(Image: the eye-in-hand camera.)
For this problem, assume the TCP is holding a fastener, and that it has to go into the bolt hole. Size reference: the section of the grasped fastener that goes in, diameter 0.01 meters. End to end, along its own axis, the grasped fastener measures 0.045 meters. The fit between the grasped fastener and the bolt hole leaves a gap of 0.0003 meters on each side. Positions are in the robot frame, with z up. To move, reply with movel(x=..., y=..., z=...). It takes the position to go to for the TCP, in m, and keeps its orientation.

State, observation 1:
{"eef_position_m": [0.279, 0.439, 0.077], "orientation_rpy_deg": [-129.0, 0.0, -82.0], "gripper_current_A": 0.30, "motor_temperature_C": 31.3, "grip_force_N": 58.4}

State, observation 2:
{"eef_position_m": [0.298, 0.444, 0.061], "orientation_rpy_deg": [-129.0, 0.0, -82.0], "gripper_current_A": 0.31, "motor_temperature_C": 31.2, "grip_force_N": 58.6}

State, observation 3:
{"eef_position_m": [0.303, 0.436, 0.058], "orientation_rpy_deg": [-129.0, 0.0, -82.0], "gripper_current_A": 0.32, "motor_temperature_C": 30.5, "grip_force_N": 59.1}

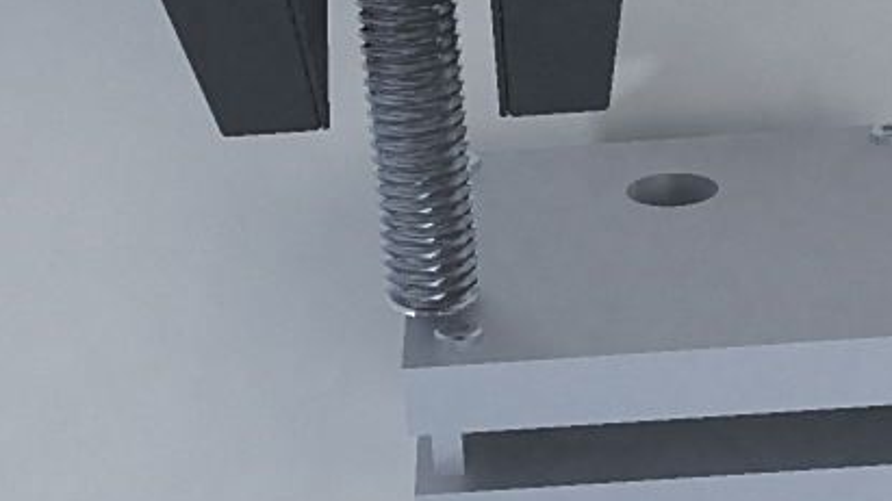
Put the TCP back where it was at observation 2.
movel(x=0.298, y=0.444, z=0.061)
